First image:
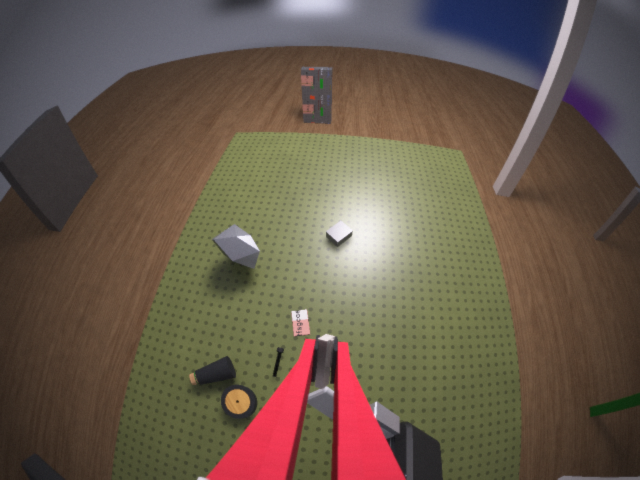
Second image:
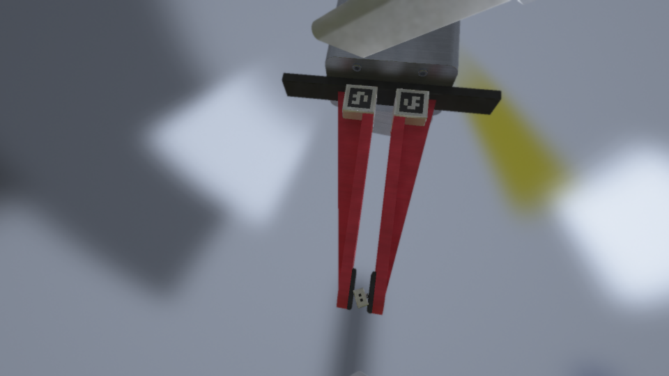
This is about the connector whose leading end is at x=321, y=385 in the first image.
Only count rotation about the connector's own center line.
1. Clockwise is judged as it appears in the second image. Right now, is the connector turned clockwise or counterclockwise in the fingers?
Counterclockwise

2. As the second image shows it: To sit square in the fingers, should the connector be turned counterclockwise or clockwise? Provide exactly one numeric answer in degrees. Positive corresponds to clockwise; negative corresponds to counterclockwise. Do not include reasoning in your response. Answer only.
26
